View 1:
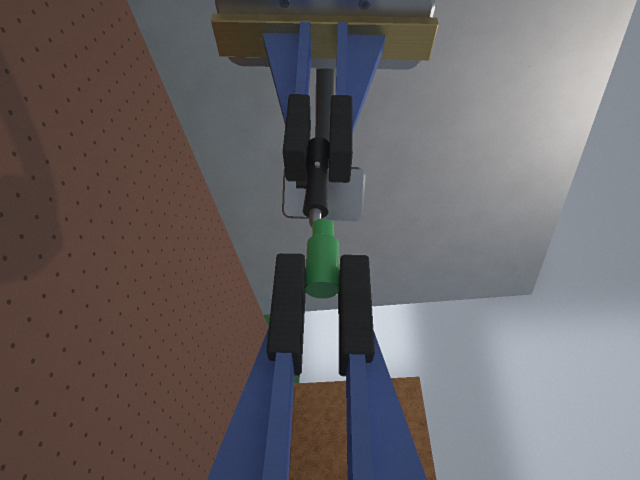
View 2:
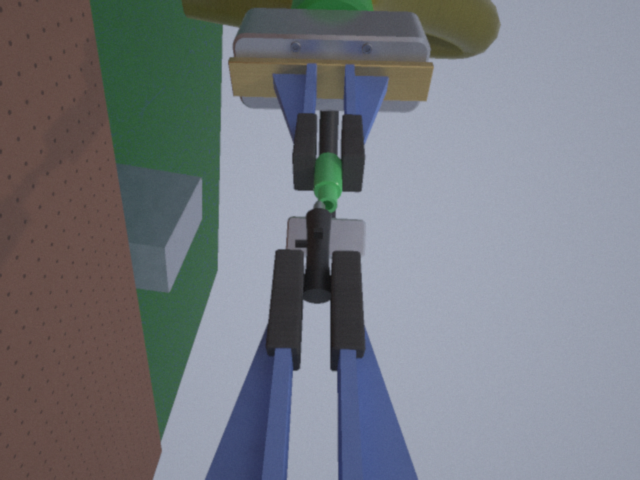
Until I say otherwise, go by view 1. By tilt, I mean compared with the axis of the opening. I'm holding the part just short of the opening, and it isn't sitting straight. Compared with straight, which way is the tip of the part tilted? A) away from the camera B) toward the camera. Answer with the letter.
A

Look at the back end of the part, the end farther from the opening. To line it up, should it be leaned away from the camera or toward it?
Away

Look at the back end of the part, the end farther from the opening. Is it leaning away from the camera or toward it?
Toward it

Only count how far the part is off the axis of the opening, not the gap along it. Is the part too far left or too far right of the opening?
left

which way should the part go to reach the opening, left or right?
right

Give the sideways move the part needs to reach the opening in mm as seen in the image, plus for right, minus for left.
+2.8 mm

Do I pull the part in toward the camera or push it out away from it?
Pull it in toward the camera, 1.4 mm.

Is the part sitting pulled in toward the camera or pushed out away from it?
Pushed out away from the camera, 1.4 mm.

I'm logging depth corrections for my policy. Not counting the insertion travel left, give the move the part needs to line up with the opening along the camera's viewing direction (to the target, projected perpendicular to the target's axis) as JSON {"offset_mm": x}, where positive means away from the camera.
{"offset_mm": -1.4}
